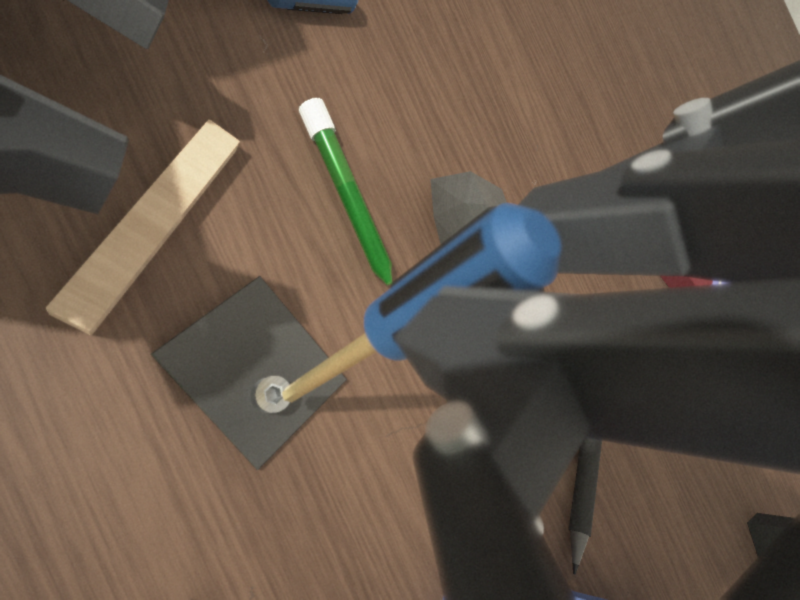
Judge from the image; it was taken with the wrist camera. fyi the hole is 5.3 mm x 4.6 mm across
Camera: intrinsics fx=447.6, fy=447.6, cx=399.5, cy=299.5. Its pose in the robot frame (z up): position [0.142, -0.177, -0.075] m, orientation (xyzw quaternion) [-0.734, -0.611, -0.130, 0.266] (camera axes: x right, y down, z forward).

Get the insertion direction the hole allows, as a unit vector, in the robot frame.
[0.00, 0.00, -1.00]

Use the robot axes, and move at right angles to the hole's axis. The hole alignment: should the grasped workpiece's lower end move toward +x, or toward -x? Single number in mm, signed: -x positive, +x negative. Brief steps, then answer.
Move toward the bottom of the picture ≈ -1.1 mm, along [1.00, -0.04, 0.00]
Move away from the viewer ≈ -2.2 mm, along [0.04, 1.00, 0.00]
x: -1.1 × 1.0 + -2.2 × 0.04 = -1.2 mm
Answer: +1.2

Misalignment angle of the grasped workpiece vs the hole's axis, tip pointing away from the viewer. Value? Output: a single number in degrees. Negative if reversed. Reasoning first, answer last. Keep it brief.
Tip at (288, 394)
50 mm back along its center line: (374, 340)
If it were straight, that would be at (363, 381)
The difference has a component of 19.3 px away from the viewer
At about 4.18 px/mm, that's 19.3 / 4.18 = 4.6 mm
Its back end leans asin(4.6 / 50) = 5° that way, so its tip points toward the viewer
Answer: -5

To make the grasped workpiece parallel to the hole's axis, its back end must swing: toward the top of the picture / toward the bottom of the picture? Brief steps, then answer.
Tip at (288, 394)
50 mm back along its center line: (374, 340)
If it were straight, that would be at (363, 381)
The difference has a component of 38.5 px toward the top of the picture
At about 4.75 px/mm, that's 38.5 / 4.75 = 8.1 mm
Its back end leans asin(8.1 / 50) = 9° that way, so its tip points toward the bottom of the picture
Answer: down

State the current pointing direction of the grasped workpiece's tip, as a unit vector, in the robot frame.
[0.16, -0.10, -0.98]

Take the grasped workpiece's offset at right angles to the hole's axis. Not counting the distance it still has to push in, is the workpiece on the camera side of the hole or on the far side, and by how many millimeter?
On the far side, 2.2 mm.

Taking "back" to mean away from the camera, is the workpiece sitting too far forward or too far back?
too far back

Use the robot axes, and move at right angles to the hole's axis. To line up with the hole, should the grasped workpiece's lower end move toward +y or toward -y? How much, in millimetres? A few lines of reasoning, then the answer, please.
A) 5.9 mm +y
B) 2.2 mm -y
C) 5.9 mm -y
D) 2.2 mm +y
Move toward the bottom of the picture ≈ -1.1 mm, along [1.00, -0.04, 0.00]
Move away from the viewer ≈ -2.2 mm, along [0.04, 1.00, 0.00]
y: -1.1 × -0.04 + -2.2 × 1.0 = -2.2 mm
Answer: B

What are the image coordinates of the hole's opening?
(274, 394)

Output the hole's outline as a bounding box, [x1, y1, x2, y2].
[266, 385, 281, 402]

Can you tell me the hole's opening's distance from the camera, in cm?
14.7 cm

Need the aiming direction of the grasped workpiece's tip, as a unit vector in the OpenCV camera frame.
[-0.55, 0.39, 0.74]

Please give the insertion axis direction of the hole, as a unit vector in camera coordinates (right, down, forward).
[-0.51, 0.23, 0.83]

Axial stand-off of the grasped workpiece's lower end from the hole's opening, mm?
7.4 mm

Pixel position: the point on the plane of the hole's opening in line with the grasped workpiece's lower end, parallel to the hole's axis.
(281, 396)
